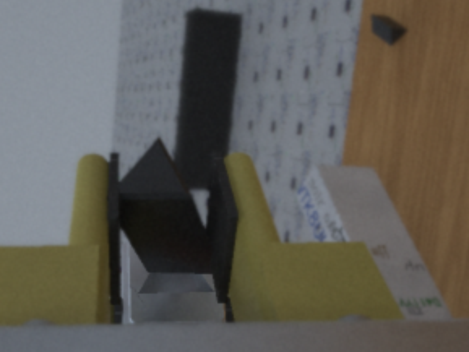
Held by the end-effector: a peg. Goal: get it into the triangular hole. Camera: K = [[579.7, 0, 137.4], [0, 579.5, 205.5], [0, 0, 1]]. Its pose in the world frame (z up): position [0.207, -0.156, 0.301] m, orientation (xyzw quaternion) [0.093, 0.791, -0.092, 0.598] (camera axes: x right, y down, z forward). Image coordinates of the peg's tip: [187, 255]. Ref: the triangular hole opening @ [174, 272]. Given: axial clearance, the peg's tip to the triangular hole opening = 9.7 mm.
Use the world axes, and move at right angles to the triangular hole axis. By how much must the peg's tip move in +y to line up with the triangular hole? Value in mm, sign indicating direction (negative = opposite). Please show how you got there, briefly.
Move right ≈ -2.1 mm, along [-0.30, 0.25, -0.92]
Move away from the camera ≈ -0.3 mm, along [0.16, -0.94, -0.30]
y: -2.1 × 0.25 + -0.3 × -0.94 = -0.2 mm
So: -0.2
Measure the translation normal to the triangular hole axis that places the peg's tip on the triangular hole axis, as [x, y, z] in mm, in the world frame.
[0.6, -0.2, 2.0]
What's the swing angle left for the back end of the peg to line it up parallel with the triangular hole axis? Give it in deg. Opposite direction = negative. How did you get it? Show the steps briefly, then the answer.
Tip at [187, 255]
30 mm back along its center line: [150, 174]
If it were straight, that would be at [203, 182]
The difference has a component of 54.0 px left
At about 5.92 px/mm, that's 54.0 / 5.92 = 9.1 mm
Its back end leans asin(9.1 / 30) = 18° that way, so its tip points right
So: -18
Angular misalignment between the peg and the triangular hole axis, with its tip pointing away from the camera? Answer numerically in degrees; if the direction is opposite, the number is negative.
-1
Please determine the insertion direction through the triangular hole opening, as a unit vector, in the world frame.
[0.94, 0.24, -0.24]
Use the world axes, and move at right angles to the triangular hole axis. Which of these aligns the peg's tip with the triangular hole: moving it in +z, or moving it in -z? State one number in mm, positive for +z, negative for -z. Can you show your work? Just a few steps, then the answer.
Move right ≈ -2.1 mm, along [-0.30, 0.25, -0.92]
Move away from the camera ≈ -0.3 mm, along [0.16, -0.94, -0.30]
z: -2.1 × -0.92 + -0.3 × -0.3 = 2.0 mm
So: 2.0
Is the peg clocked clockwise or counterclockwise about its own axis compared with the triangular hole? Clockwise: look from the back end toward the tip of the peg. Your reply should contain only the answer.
Clockwise
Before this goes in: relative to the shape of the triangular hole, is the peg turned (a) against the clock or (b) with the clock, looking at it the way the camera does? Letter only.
b
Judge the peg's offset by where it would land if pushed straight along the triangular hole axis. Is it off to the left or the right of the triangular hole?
right
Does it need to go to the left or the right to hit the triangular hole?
left
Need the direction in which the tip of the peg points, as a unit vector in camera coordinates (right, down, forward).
[0.28, 0.53, 0.80]
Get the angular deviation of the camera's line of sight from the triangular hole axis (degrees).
23°
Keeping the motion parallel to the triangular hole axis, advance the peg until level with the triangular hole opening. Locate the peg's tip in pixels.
[183, 272]
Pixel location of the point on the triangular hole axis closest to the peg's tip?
[177, 254]
